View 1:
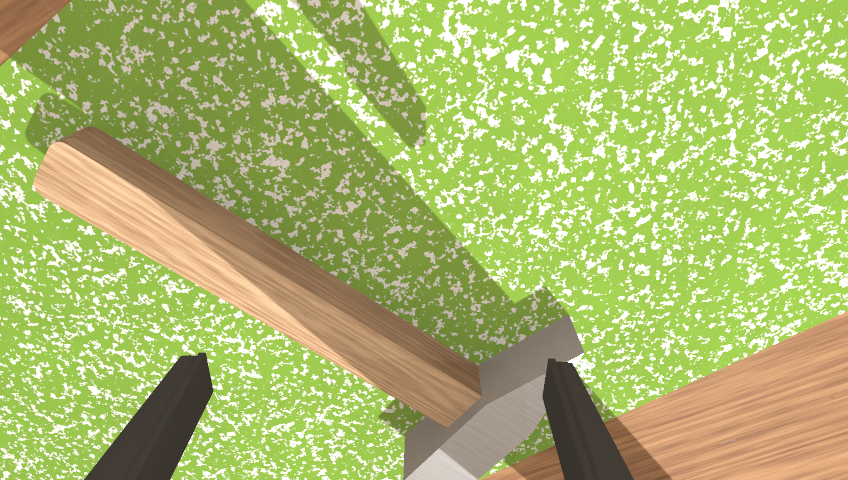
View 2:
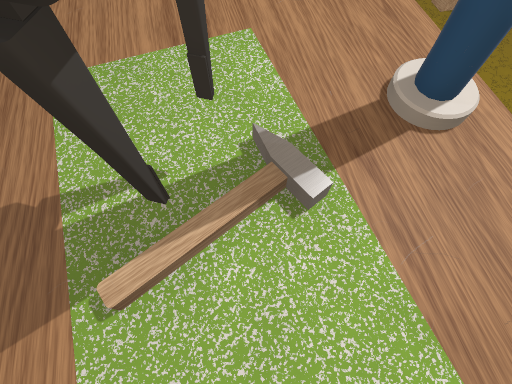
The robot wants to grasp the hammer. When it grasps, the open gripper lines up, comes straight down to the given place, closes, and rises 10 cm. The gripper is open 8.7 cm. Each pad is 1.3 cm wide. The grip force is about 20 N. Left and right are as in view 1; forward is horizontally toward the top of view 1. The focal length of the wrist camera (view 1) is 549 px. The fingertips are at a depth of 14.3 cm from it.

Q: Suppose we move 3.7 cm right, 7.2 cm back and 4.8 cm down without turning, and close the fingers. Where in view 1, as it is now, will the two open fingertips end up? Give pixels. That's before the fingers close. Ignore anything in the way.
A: (376, 433) and (595, 436)

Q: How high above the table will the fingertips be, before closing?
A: 2.7 cm

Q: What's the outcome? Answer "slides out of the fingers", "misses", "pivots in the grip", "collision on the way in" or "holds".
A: misses

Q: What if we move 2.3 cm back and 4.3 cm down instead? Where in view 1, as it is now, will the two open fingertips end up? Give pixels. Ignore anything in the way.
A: (264, 340) and (514, 345)

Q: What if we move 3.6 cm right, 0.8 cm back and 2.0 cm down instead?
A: (358, 348) and (648, 353)
